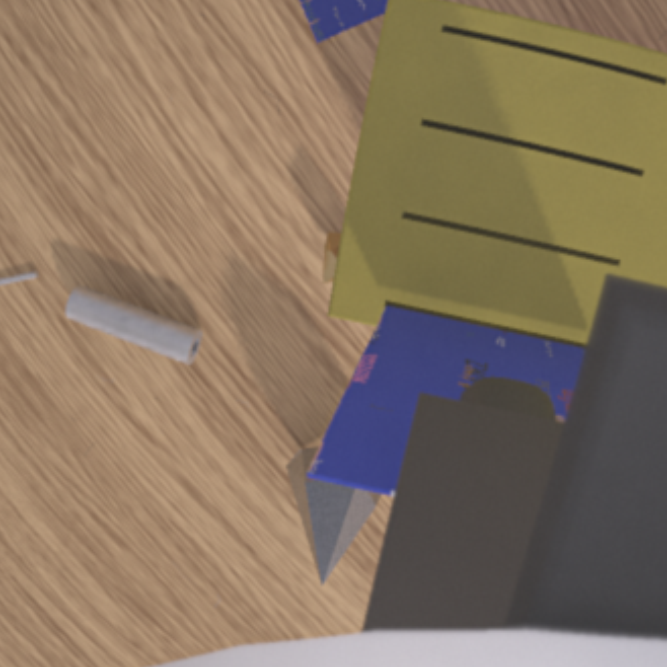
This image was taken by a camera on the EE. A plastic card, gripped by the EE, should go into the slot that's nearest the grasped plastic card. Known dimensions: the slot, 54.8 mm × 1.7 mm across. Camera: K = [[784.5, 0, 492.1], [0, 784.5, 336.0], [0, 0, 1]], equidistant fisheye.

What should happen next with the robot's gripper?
It's lined up and straight, so guide it straight in.
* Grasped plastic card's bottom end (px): (492, 330)
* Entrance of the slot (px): (491, 326)
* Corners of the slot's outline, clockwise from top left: (387, 300), (594, 345), (592, 351), (386, 307)
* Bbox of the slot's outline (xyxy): [386, 300, 594, 351]
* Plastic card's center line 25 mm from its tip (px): (490, 366)
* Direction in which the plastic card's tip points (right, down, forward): [0.01, -0.32, 0.95]
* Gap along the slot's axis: 2.7 mm
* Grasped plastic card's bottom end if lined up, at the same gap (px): (491, 329)
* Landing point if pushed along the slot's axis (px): (492, 326)
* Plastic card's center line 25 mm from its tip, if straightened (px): (491, 365)
